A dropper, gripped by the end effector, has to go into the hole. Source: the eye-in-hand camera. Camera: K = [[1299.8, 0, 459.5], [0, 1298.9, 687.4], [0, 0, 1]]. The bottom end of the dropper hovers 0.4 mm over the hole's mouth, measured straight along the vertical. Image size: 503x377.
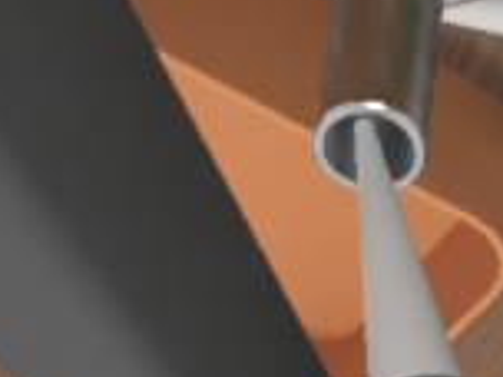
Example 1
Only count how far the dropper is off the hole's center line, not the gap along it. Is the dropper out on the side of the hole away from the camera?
No
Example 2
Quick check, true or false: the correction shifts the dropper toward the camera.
False
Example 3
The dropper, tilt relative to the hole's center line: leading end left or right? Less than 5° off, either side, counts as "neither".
left
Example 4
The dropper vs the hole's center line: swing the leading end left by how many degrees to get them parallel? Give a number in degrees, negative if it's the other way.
-14
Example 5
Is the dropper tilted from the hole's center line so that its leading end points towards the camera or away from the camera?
away
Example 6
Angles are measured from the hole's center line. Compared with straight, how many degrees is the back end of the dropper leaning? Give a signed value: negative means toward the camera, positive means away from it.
-2°
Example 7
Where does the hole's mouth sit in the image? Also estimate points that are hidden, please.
[369, 151]
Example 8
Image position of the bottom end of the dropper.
[363, 125]
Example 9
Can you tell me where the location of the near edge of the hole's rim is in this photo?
[374, 114]
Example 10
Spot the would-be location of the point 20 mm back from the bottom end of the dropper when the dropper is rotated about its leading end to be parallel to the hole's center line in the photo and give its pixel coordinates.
[347, 246]
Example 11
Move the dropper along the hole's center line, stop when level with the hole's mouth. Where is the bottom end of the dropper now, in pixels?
[363, 123]
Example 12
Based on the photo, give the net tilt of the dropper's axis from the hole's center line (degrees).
14
